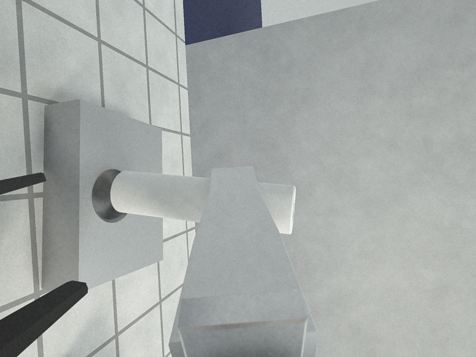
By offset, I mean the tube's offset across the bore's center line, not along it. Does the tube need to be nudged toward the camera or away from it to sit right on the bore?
Toward it
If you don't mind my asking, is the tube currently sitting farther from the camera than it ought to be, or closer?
farther
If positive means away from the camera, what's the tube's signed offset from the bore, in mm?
+5.3 mm
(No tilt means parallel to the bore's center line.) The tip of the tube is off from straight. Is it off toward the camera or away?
toward
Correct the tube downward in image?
Yes
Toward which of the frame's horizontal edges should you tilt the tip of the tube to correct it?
Toward the bottom edge
